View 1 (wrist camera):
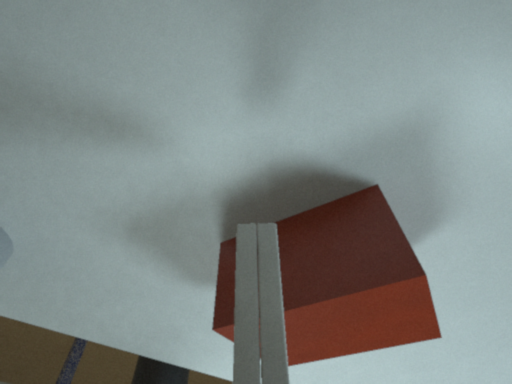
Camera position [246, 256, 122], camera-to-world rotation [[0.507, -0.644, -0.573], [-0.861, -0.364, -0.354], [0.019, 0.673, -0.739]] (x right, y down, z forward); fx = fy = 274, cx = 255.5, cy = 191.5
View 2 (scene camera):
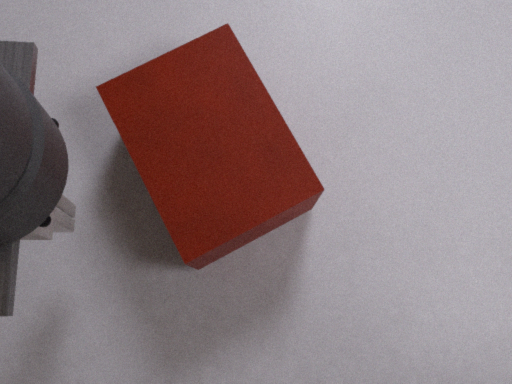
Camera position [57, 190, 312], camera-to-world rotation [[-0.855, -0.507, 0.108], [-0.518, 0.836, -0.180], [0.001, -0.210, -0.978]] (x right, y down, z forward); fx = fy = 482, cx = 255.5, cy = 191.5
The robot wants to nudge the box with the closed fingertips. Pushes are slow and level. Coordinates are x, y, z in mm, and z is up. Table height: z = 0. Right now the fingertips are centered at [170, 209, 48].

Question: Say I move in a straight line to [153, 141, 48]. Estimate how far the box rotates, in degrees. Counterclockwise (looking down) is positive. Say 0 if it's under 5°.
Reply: -19

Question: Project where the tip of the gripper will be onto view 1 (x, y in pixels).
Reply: [347, 288]

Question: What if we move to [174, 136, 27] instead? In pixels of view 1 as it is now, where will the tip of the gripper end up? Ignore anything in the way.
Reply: [370, 239]

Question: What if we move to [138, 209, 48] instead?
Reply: [223, 268]

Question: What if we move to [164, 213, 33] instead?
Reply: [242, 211]

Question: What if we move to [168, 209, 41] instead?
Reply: [254, 221]

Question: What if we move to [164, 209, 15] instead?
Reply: [249, 188]
